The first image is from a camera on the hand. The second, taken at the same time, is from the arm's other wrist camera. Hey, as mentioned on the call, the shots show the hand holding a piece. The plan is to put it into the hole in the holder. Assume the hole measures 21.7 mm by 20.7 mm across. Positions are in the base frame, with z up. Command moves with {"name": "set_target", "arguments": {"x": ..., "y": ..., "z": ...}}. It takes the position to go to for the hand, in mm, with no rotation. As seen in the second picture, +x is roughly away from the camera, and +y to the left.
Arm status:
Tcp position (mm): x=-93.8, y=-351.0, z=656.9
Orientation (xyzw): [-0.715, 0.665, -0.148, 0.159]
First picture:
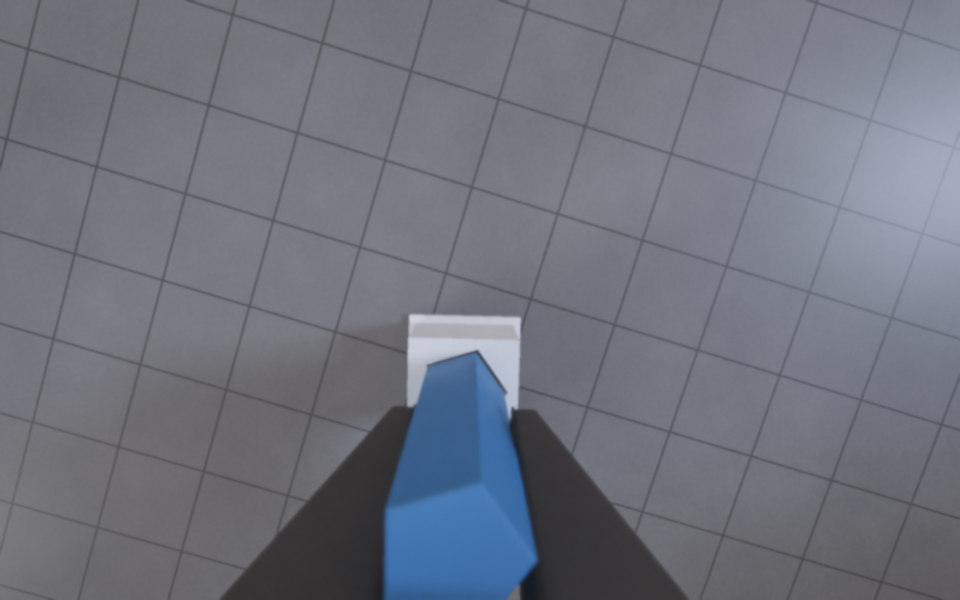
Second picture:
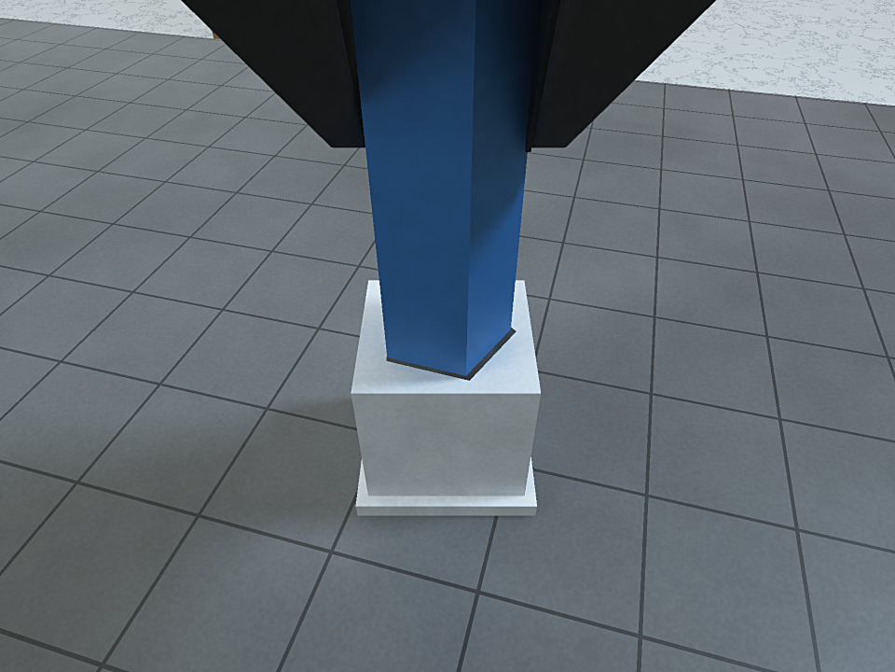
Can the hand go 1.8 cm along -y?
{"name": "set_target", "arguments": {"x": -93.8, "y": -369.0, "z": 656.9}}
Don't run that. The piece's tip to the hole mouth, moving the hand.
{"name": "set_target", "arguments": {"x": -93.6, "y": -351.3, "z": 656.7}}
